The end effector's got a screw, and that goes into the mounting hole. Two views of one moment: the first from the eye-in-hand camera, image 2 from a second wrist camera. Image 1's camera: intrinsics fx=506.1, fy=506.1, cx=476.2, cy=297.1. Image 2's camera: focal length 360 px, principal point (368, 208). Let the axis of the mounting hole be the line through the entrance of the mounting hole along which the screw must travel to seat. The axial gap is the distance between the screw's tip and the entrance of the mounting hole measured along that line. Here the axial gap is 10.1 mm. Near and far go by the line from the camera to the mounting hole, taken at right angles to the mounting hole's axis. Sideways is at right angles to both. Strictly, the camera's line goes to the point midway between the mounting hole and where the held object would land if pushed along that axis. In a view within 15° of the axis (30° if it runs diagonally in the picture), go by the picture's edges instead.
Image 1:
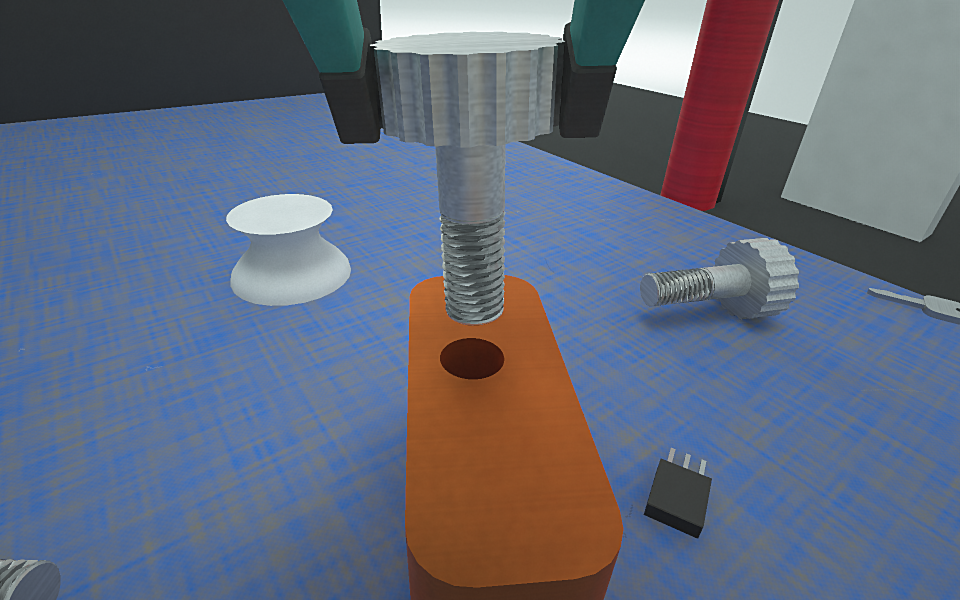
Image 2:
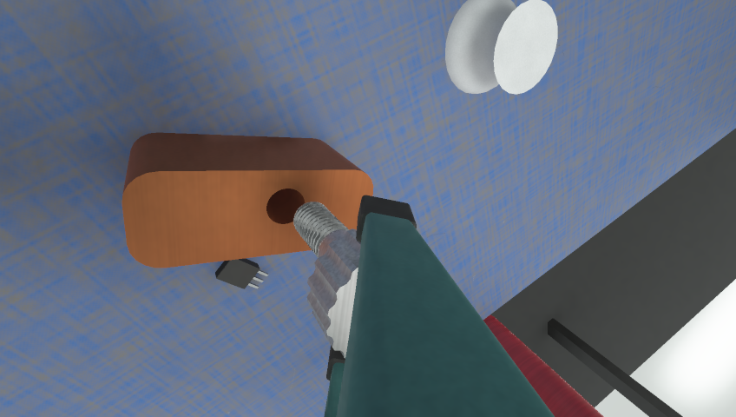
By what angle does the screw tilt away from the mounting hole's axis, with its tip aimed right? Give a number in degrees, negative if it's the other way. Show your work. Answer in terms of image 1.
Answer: Tip at (474, 309)
50 mm back along its center line: (469, 117)
If it were straight, that would be at (481, 117)
The difference has a component of 12.0 px left
At about 4.65 px/mm, that's 12.0 / 4.65 = 2.6 mm
Its tail end leans asin(2.6 / 50) = 3° that way, so its tip points right
Answer: 3
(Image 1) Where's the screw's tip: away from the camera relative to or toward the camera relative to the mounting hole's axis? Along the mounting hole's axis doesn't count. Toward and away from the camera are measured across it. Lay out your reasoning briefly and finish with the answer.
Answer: Image 1: tip at (474, 309), mounting hole at (472, 357)
Image 2: tip at (310, 217), mounting hole at (286, 206)
Let g be the gap along the axis, d the offset away from image 1's camera, and s the offset to the right in image 1
s ≈ 0.3 mm
In image 1 it looks 12.8 mm out along the axis: 0.77 g + 0.64 d = 12.8
In image 2 it looks 5.8 mm across the axis (right is positive): 0.76 d - 0.65 s = 5.8
Solving: g = 10.1 mm, d = 7.9 mm
Answer: away
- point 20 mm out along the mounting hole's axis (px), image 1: (474, 294)
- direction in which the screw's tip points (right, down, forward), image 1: [0.02, 0.84, 0.54]
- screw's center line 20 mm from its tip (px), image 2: (328, 238)
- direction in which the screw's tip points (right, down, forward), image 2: [-0.48, -0.37, 0.80]
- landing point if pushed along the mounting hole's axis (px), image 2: (302, 208)
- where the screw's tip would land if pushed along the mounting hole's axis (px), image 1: (473, 339)
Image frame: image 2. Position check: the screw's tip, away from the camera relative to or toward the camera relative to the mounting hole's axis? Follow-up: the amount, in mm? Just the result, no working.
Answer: 5.5 mm away
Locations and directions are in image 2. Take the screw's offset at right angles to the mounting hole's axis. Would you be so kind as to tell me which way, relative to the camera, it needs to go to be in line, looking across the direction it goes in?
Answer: Toward the camera
